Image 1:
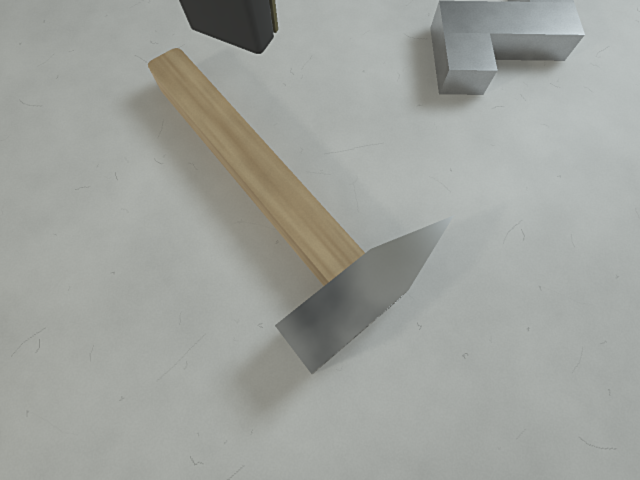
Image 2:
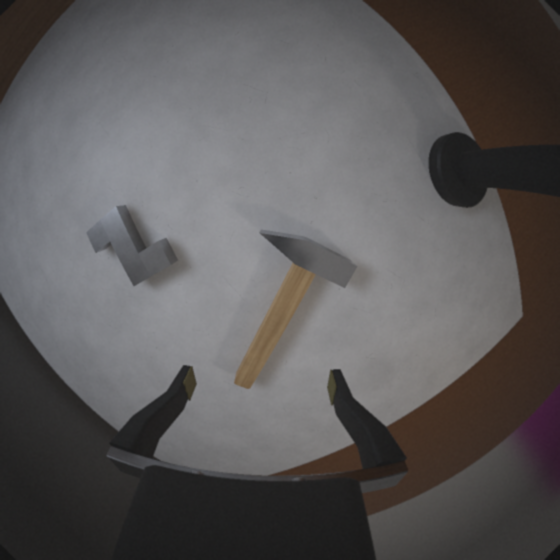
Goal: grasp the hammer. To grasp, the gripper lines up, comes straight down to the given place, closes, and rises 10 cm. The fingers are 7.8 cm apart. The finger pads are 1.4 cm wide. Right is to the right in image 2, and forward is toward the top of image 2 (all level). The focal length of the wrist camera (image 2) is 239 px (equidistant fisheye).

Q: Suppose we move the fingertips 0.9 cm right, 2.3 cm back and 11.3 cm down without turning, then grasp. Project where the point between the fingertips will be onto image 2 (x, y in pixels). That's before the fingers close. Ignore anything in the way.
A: [277, 320]

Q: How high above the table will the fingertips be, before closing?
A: 2.7 cm

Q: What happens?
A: The fingers miss it, and close on air.

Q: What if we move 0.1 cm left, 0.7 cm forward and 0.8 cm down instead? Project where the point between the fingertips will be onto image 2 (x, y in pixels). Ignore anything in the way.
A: [258, 361]

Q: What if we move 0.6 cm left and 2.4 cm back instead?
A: [252, 406]

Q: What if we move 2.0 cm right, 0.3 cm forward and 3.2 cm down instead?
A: [293, 343]

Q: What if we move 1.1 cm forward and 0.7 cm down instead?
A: [260, 356]
